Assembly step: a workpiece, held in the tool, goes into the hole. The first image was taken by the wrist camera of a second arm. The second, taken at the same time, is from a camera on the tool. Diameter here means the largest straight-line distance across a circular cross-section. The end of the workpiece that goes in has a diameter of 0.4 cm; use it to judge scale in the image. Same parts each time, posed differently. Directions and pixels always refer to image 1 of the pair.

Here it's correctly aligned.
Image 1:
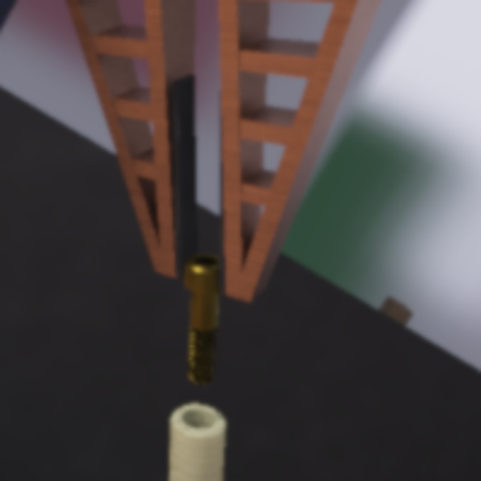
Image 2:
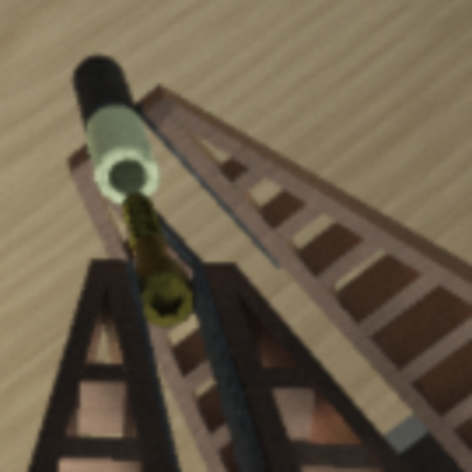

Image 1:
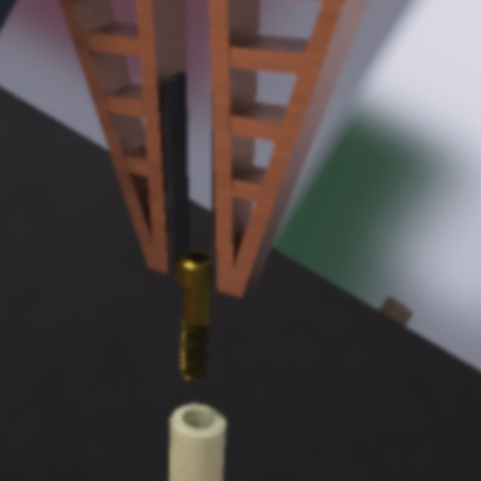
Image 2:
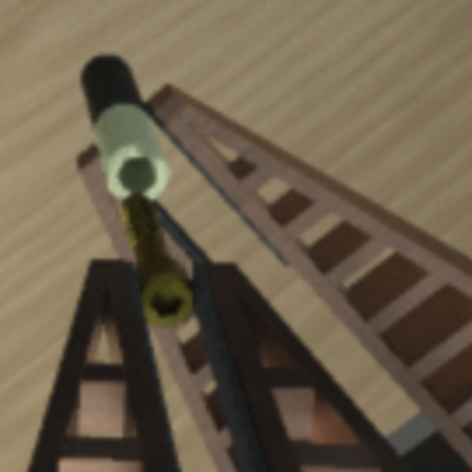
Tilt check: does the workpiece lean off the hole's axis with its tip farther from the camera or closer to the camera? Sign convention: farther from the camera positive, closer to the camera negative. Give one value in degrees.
0

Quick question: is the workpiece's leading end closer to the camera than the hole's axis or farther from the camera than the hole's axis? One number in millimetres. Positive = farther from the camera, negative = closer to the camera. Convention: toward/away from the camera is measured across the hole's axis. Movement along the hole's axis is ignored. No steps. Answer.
+0.5
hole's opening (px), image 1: (198, 418)

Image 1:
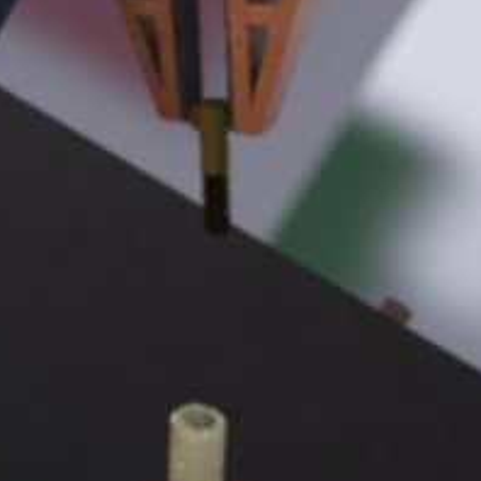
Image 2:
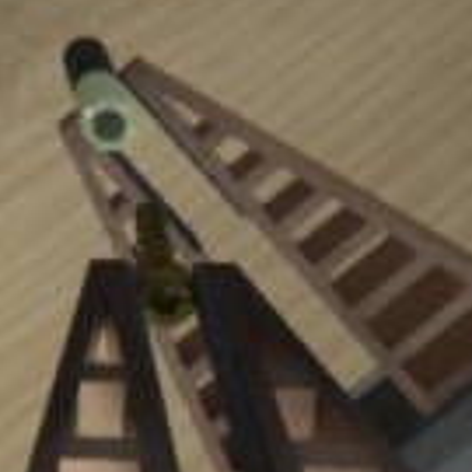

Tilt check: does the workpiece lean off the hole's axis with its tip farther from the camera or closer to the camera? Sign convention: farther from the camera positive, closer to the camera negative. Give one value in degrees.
-3

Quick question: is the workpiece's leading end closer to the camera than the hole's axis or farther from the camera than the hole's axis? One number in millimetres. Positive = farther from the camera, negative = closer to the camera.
+0.7
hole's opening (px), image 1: (198, 418)

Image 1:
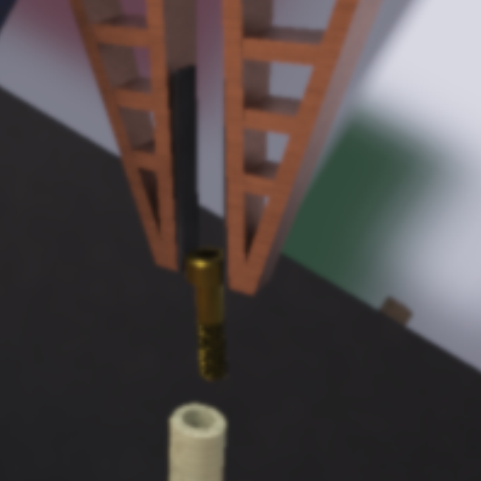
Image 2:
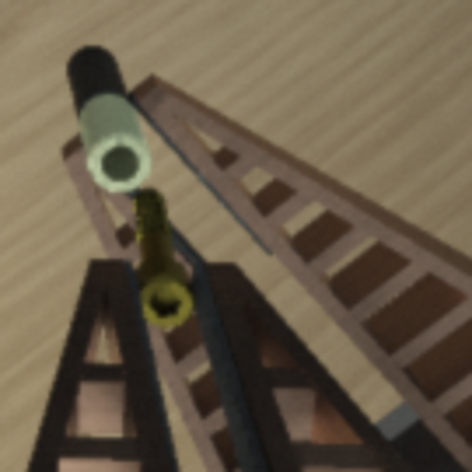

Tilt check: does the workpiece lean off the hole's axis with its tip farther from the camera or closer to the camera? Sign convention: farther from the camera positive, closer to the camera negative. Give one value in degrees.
0

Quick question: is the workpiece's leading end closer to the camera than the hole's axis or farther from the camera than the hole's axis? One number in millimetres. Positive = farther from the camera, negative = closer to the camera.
-1.1
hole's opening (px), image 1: (198, 418)
